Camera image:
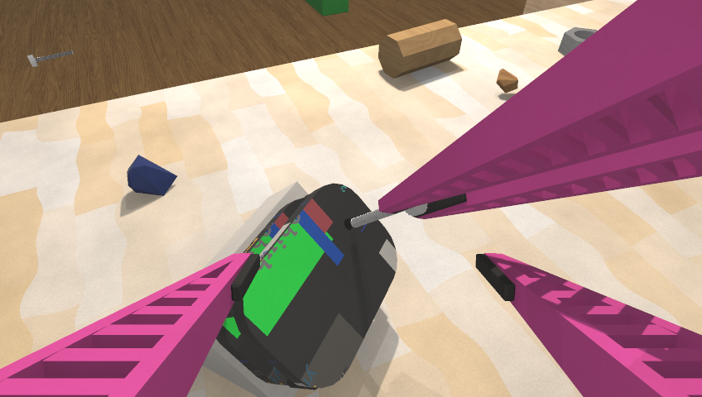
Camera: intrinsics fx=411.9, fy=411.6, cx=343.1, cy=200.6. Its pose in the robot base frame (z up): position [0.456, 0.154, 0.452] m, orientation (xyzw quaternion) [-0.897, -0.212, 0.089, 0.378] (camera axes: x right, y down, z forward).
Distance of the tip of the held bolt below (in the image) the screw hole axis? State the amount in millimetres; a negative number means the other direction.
0
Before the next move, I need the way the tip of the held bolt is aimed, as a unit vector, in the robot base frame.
[-0.72, 0.00, -0.70]
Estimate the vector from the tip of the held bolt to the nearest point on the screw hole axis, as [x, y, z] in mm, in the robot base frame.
[-0.3, -0.3, 0.3]
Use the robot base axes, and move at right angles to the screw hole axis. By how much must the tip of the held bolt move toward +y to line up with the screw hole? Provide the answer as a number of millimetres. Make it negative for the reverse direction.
0
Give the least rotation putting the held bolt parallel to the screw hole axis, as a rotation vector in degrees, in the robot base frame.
[0, 0, 0]
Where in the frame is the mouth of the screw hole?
(349, 224)
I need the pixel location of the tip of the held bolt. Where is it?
(354, 223)
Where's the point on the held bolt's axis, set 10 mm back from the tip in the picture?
(371, 216)
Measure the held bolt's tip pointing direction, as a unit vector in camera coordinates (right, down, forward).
[-0.64, 0.27, 0.72]
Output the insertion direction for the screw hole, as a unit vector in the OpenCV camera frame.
[-0.64, 0.28, 0.72]
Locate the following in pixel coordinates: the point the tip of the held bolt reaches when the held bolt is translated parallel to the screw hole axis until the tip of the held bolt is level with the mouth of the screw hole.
(350, 224)
